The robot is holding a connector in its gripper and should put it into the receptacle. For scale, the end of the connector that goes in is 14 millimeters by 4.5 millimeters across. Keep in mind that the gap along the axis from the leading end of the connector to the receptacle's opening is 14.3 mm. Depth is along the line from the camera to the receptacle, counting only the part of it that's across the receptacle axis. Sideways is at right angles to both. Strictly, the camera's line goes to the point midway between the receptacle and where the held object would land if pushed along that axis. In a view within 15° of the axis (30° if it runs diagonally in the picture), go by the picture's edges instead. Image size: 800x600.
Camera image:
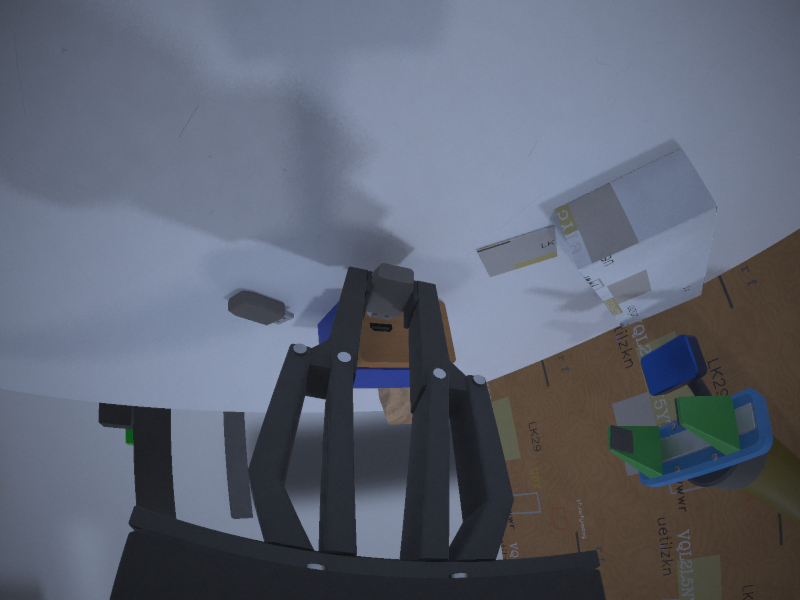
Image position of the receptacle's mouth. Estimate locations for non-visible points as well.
(381,327)
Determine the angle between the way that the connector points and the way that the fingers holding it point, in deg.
70
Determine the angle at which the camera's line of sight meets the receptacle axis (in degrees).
36
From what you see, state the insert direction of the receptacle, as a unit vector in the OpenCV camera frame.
[-0.51, 0.42, 0.75]
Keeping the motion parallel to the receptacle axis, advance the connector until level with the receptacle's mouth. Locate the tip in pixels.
(367,325)
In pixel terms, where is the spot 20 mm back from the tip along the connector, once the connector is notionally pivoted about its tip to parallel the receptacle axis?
(399,299)
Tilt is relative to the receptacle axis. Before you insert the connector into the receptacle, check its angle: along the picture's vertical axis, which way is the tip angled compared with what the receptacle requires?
Down
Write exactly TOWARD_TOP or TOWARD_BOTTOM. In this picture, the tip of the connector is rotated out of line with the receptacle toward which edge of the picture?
TOWARD_BOTTOM
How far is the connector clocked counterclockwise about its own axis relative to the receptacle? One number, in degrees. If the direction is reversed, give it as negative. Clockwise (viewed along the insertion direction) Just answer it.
-16
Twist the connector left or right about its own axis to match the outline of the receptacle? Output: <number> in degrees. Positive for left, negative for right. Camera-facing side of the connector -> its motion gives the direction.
-16
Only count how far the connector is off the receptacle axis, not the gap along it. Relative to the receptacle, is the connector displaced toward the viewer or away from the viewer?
Toward the viewer
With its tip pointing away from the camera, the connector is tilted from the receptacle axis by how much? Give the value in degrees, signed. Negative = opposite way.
10
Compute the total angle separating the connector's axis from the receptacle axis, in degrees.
18
